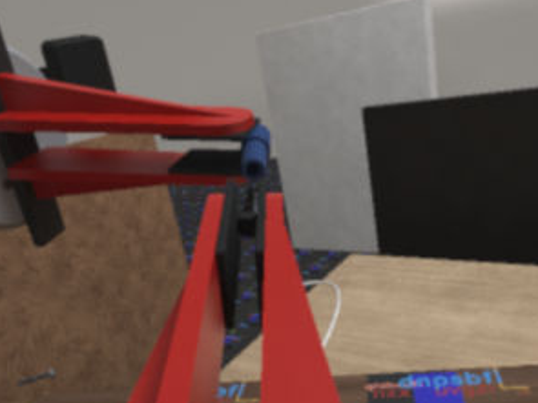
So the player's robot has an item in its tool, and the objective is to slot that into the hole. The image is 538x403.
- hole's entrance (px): (253, 170)
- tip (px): (253, 191)
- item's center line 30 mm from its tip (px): (248, 226)
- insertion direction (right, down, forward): [-0.04, -0.50, 0.86]
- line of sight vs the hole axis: 22°
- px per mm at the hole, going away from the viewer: 2.6
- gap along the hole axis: 15.2 mm
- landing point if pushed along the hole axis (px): (254, 173)
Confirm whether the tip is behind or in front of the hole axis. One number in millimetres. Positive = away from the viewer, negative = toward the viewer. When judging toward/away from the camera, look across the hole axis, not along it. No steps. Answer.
1.1
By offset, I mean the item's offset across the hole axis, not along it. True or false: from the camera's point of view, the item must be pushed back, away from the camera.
False
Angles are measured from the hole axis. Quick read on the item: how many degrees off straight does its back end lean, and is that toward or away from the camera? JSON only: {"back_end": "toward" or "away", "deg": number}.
{"back_end": "toward", "deg": 6}
